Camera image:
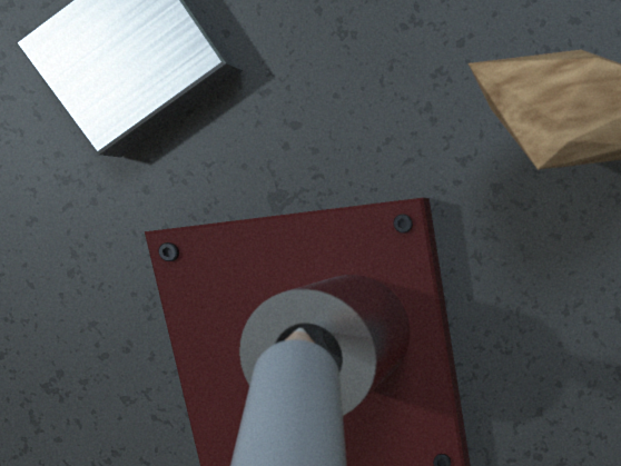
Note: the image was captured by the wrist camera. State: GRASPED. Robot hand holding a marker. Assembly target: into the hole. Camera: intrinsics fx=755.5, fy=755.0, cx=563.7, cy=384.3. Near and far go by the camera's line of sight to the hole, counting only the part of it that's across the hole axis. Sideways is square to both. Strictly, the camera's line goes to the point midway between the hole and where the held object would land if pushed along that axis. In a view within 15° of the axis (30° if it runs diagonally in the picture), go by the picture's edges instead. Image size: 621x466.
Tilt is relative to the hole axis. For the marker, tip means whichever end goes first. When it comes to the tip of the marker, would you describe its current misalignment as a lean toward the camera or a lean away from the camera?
Away
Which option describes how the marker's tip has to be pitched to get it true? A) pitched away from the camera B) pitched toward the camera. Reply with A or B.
B
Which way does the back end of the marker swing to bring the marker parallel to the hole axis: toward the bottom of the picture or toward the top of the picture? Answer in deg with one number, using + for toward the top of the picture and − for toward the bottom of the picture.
14
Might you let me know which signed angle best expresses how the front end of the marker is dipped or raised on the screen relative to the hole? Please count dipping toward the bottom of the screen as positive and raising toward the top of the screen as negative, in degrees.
-14°
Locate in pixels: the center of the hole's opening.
(307, 357)
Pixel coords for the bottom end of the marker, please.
(300, 331)
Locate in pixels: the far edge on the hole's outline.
(278, 372)
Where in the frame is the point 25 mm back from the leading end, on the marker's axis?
(297, 371)
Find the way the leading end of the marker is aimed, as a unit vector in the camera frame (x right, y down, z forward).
[-0.29, -0.34, 0.90]
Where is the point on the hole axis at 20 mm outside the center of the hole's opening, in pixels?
(270, 378)
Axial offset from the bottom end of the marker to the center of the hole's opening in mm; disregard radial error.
1.7 mm
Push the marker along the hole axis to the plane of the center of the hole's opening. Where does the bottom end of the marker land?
(303, 329)
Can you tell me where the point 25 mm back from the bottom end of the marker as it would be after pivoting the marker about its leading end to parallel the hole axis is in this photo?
(249, 354)
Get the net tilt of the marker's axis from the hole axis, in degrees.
18
